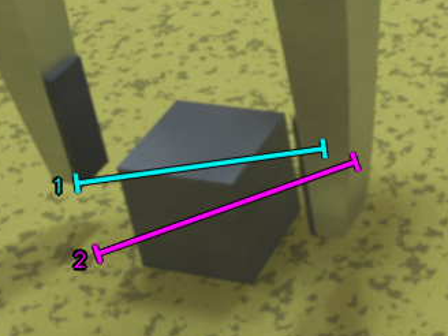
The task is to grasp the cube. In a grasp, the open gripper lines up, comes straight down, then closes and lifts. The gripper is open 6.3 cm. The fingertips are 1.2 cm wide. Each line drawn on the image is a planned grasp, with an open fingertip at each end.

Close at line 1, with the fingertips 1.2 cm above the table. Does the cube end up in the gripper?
No.
